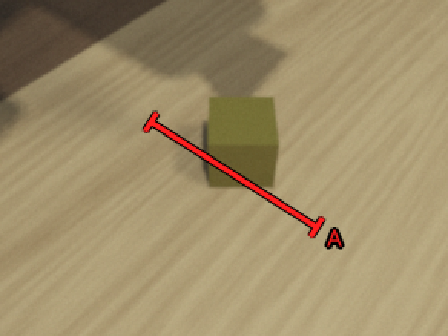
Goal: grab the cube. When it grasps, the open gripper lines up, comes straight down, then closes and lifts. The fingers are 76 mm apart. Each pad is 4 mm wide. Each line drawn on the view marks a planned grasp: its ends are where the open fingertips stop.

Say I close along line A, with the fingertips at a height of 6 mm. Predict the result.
It slips out as the fingers close.
